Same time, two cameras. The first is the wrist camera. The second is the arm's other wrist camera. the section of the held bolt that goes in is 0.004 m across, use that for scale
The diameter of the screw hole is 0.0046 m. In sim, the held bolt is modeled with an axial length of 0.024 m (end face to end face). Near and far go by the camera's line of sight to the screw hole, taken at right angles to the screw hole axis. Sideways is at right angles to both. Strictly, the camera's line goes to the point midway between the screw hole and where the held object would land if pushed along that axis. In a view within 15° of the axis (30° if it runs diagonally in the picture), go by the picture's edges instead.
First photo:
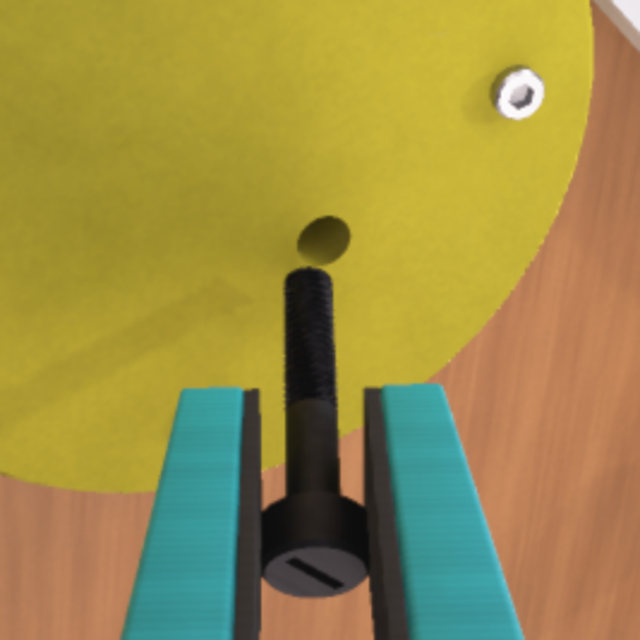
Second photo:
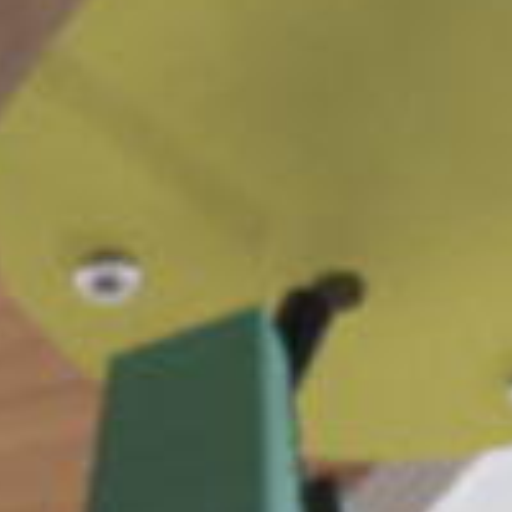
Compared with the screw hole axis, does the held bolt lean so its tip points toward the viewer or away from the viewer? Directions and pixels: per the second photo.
Away
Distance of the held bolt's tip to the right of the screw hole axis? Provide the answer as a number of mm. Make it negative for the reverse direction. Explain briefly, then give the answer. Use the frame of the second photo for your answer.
Tip at (308, 306), screw hole at (337, 292)
Gap along the axis ≈ 2.5 mm
Pushed straight in, it lands at (305, 279)
Its miss has a component of 29.4 px to the left
Scale that way ≈ 13.56 px/mm
Offset = 29.4 / 13.56 = 2.2 mm
=> -2.2
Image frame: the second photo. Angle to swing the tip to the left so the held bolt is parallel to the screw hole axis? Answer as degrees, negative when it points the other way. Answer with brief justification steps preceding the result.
Tip at (308, 306)
10 mm back along its center line: (262, 398)
If it were straight, that would be at (323, 423)
The difference has a component of 57.2 px to the left
At about 14.92 px/mm, that's 57.2 / 14.92 = 3.8 mm
Its back end leans asin(3.8 / 10) = 22° that way, so its tip points to the right
=> 22
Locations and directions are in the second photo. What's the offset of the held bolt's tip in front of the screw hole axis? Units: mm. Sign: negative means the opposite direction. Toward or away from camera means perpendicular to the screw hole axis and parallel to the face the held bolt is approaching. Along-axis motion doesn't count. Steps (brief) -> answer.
The second photo: tip at (308, 306), screw hole at (337, 292)
The first photo: tip at (308, 280), screw hole at (323, 241)
Let g be the gap along the axis, d the offset away from the second photo's camera, and s the offset to the right in the second photo
s ≈ -2.2 mm
In the second photo it looks 0.7 mm out along the axis: 0.75 g + 0.66 d + 0.01 s = 0.7
In the first photo it looks -2.8 mm across the axis (right is positive): 0.74 d + 0.67 s = -2.8
Solving: g = 2.5 mm, d = -1.8 mm
=> 1.8
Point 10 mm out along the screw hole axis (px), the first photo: (368, 309)
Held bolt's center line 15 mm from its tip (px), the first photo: (312, 452)
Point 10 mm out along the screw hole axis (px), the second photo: (352, 404)
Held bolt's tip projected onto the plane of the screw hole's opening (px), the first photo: (297, 264)
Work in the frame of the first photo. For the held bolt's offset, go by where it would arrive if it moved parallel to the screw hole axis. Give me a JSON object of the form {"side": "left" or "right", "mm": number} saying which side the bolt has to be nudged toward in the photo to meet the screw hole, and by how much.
{"side": "right", "mm": 2.8}
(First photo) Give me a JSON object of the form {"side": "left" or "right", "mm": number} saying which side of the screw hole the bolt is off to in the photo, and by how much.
{"side": "left", "mm": 2.8}
